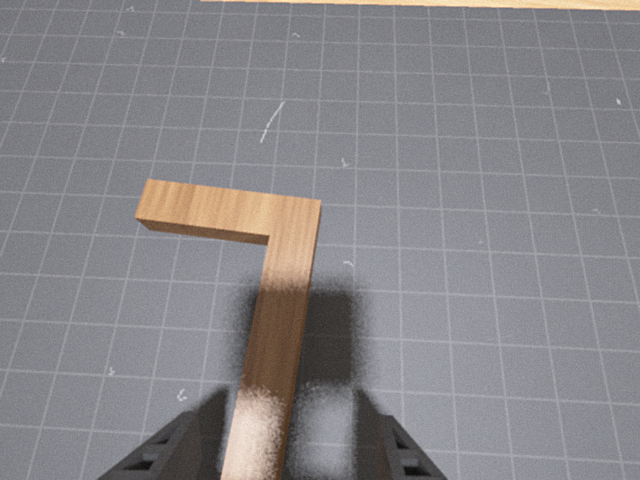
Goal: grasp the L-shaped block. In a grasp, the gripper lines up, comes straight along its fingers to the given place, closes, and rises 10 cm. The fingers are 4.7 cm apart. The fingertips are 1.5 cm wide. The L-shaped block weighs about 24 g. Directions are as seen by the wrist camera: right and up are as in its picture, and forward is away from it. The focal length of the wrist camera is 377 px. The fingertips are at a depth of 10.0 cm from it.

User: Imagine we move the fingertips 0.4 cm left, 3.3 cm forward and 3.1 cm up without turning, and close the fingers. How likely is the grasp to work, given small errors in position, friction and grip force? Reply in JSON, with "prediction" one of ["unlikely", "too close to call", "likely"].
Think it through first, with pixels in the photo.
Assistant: Open fingertips: (218, 300) and (350, 301)
Their height above the table: 2.1 cm
Way in: clear.
Between the pads: nothing. They close 0.3 cm short of it.
Answer: {"prediction": "unlikely"}

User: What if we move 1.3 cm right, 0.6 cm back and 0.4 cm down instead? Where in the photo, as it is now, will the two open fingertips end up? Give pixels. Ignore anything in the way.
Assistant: (245, 464) and (434, 468)

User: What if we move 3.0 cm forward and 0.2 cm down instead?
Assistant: (227, 394) and (362, 396)

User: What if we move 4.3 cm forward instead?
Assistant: (235, 377) and (359, 379)

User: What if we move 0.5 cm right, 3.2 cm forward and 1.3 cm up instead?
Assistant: (244, 352) and (378, 354)

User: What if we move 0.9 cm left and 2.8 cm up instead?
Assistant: (165, 330) and (341, 332)

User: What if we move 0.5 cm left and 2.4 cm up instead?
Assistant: (179, 347) and (356, 349)

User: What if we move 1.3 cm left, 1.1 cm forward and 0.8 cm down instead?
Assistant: (168, 442) and (327, 445)
